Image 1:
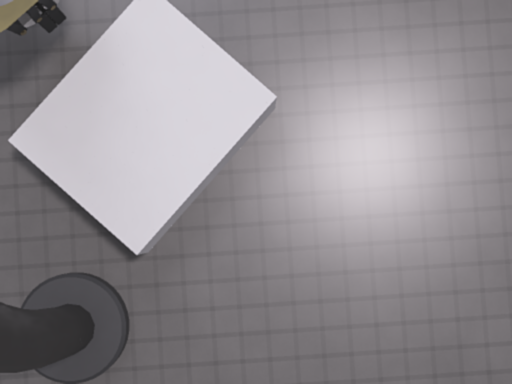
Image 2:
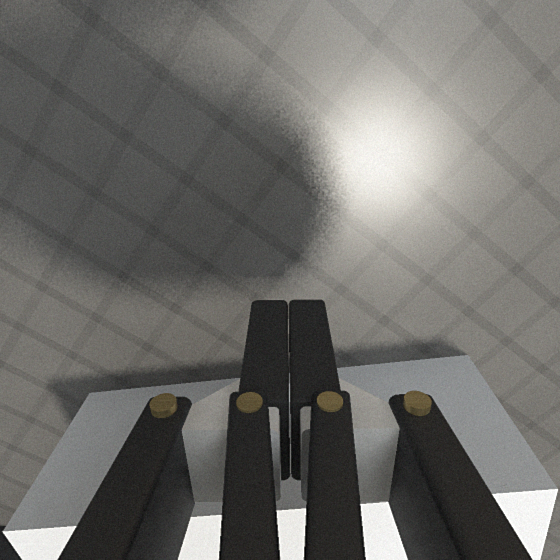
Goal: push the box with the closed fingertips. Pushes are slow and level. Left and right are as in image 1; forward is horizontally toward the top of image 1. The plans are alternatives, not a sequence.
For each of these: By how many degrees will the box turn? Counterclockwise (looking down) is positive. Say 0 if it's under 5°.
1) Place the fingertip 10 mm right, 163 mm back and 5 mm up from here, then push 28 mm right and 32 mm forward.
0
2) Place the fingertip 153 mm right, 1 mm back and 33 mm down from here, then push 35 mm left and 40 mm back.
0
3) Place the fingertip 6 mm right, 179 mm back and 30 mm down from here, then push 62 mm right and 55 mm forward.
8
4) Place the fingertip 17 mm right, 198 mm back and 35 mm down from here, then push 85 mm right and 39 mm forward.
30
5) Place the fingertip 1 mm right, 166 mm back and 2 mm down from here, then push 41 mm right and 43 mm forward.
0
